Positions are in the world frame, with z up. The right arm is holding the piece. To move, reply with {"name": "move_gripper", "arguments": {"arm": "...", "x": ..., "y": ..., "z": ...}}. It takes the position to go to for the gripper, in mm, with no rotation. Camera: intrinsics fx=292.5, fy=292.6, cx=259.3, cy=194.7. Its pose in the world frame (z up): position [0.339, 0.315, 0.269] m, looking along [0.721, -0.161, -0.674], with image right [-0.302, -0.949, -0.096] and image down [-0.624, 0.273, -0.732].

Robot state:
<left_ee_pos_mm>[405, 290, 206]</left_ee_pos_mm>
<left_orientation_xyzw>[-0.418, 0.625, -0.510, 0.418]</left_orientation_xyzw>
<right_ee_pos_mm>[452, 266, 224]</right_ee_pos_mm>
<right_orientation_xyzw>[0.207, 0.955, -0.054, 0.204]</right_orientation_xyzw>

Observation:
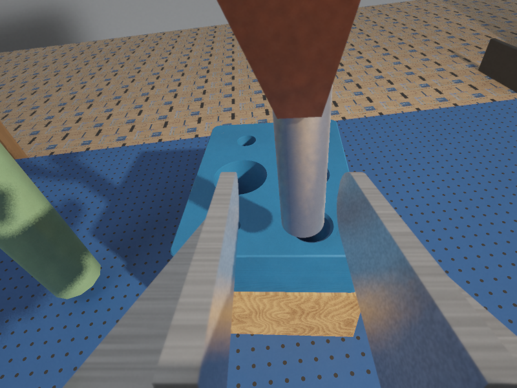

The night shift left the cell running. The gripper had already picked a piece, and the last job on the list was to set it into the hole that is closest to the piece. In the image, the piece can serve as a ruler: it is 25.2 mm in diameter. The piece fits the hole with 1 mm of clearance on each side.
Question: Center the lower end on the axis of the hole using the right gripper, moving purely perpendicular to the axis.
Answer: {"name": "move_gripper", "arguments": {"arm": "right", "x": 465, "y": 254, "z": 224}}
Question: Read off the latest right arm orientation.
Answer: [0.207, 0.955, -0.054, 0.204]
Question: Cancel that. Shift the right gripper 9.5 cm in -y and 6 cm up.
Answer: {"name": "move_gripper", "arguments": {"arm": "right", "x": 452, "y": 171, "z": 284}}
